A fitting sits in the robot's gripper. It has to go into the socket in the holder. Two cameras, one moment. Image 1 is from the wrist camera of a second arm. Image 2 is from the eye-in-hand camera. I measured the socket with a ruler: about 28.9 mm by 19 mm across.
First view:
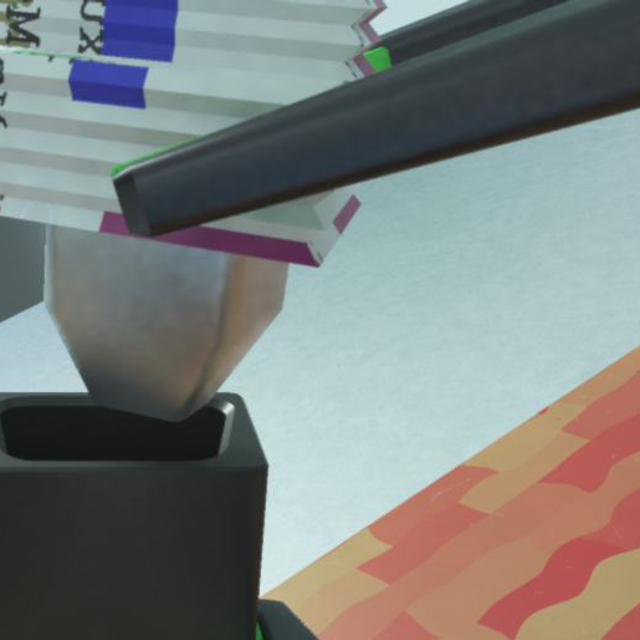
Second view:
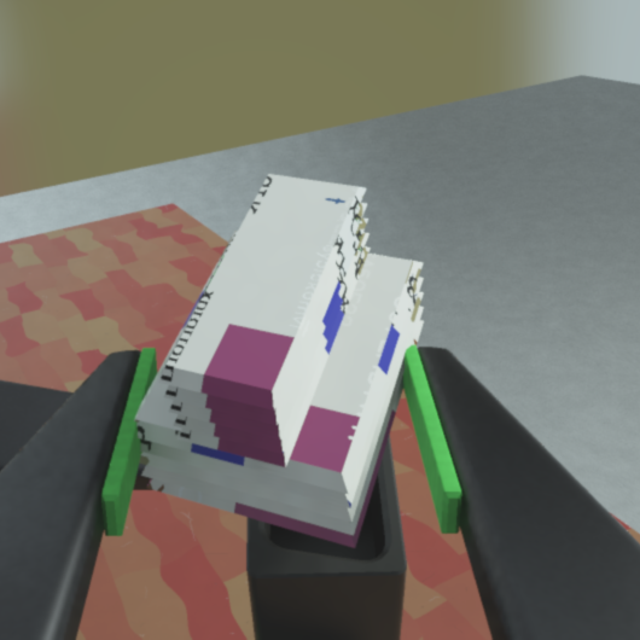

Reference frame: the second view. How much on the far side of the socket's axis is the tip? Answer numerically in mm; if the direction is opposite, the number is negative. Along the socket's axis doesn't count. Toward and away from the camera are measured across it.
-4.0
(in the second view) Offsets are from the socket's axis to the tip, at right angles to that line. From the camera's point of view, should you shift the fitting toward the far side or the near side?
The far side
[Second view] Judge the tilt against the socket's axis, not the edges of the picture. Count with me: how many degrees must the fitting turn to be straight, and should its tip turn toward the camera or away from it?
3.9 degrees, toward the camera.
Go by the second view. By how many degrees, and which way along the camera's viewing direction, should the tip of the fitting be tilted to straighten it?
3.9° toward the camera
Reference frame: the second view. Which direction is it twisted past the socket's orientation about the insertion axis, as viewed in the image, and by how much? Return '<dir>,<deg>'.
clockwise,20.7
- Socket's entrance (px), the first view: [113, 425]
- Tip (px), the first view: [146, 399]
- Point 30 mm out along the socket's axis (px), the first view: [113, 167]
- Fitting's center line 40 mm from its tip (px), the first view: [180, 22]
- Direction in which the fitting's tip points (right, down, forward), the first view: [-0.07, 0.88, 0.46]
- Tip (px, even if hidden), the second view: [307, 482]
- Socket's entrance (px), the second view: [321, 477]
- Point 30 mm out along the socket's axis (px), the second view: [319, 354]
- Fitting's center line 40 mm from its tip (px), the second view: [279, 320]
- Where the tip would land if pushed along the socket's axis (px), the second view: [308, 498]
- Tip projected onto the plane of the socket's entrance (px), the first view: [146, 433]
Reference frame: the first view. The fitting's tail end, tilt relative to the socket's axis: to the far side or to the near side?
Near side
